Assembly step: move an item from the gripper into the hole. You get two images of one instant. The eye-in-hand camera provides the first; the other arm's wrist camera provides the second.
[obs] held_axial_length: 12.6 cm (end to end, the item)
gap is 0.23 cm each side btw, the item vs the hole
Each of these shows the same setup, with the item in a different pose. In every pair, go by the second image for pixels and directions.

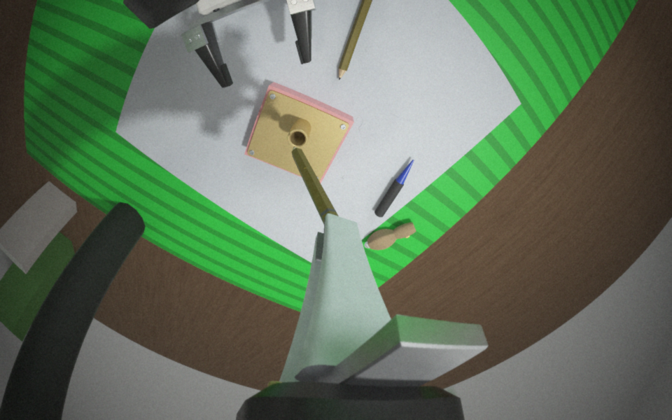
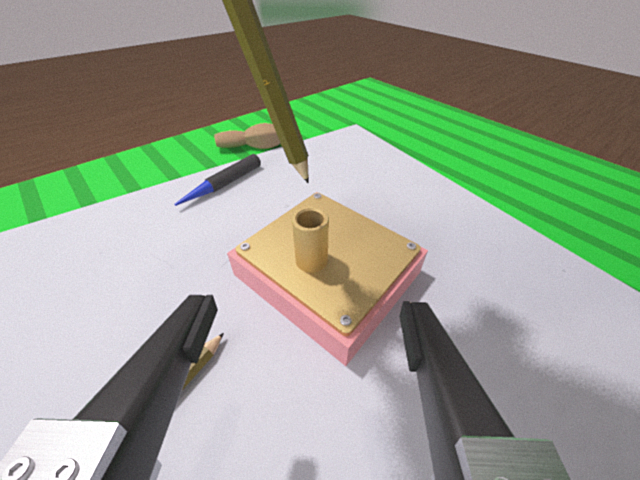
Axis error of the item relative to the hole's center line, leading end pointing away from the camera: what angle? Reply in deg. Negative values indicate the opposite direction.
-9
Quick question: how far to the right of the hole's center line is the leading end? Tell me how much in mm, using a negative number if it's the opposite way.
-0.6
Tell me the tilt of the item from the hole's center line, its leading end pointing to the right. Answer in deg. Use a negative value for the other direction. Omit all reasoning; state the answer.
18

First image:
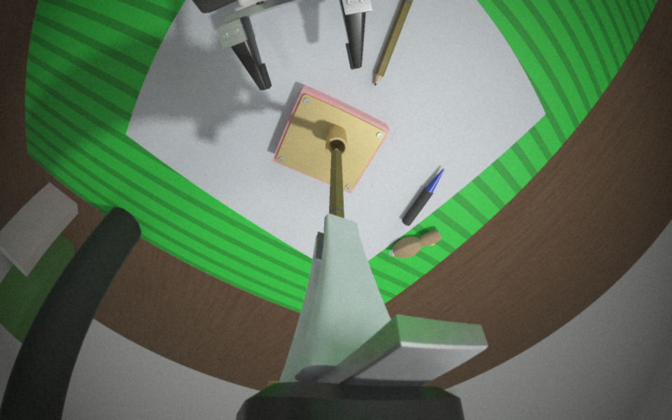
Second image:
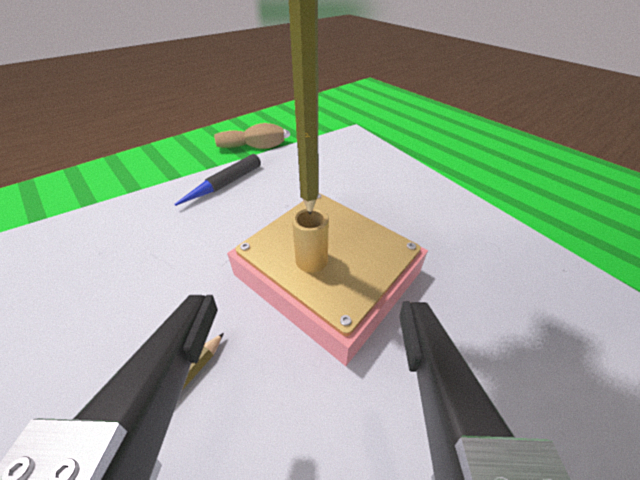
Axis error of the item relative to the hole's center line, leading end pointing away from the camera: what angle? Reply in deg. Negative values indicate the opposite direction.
0
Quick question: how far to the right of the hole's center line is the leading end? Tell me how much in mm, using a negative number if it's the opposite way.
0.0
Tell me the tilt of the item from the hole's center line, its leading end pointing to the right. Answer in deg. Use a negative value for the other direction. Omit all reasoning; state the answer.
0
